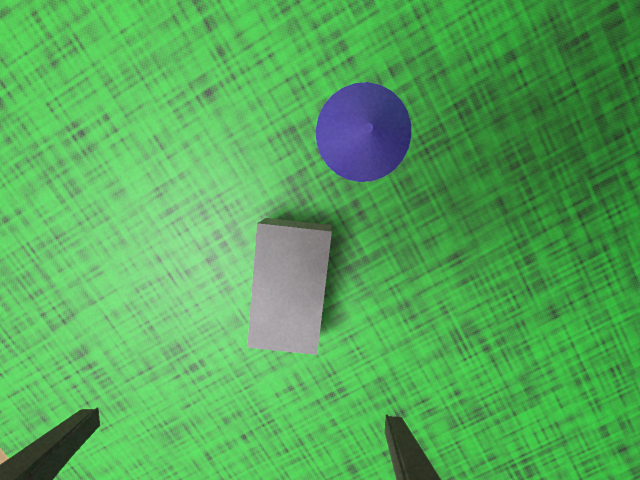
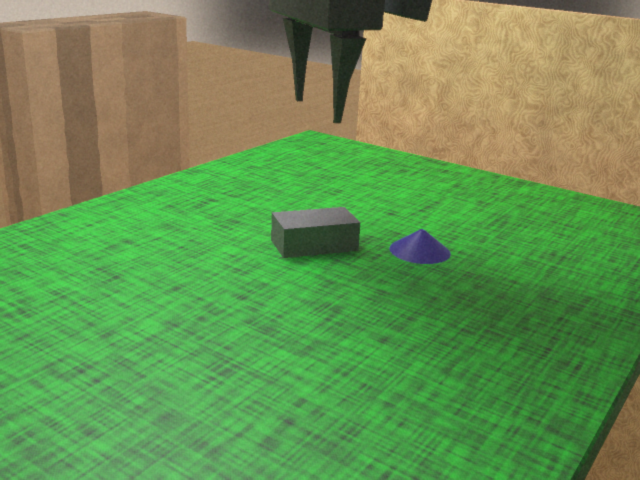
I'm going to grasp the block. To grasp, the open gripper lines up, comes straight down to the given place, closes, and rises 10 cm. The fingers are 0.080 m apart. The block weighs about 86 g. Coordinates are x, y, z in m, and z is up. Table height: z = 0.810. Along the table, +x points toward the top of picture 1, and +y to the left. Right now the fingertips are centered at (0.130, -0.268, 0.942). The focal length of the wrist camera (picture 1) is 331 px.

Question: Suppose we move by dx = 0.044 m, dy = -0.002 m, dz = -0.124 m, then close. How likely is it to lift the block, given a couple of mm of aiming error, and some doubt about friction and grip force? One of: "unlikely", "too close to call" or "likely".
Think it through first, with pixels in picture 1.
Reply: Open fingertips: (225, 215) and (353, 218)
Their height above the table: 0.008 m
Way in: clear.
The fingers overlap it by 0.021 m from their tips.
They meet a corner or a slope.
That's too steep for friction to hold.
Answer: unlikely

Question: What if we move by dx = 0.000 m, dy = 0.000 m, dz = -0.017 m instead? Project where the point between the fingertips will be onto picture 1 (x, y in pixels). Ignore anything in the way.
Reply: (254, 384)

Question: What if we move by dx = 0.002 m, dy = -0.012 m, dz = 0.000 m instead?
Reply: (285, 412)

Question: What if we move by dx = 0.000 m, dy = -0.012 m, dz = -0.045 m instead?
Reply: (296, 343)
